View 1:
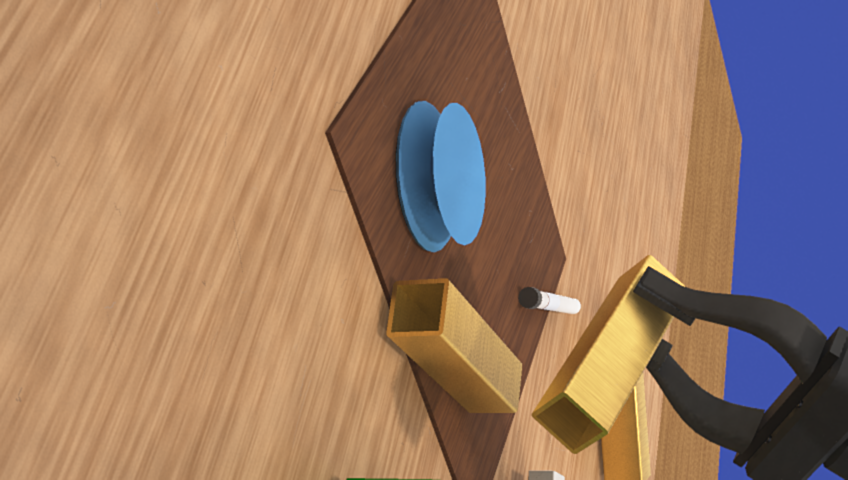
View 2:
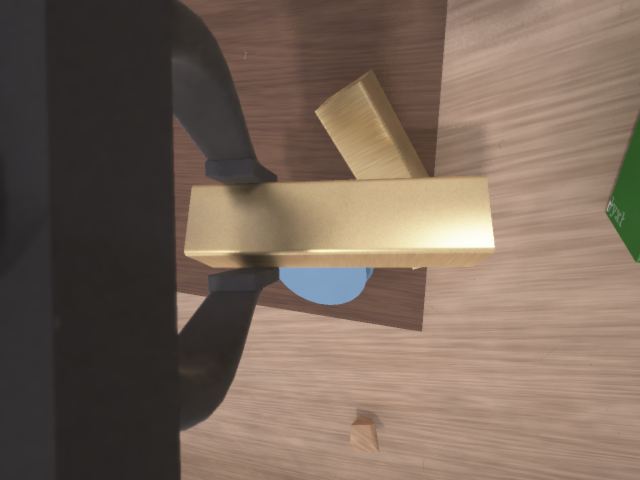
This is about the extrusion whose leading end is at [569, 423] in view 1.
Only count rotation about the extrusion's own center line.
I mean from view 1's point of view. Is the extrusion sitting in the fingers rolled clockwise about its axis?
Yes

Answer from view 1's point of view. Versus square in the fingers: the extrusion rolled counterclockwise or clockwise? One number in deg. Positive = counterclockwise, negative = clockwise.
-15

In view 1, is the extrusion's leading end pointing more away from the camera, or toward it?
Toward
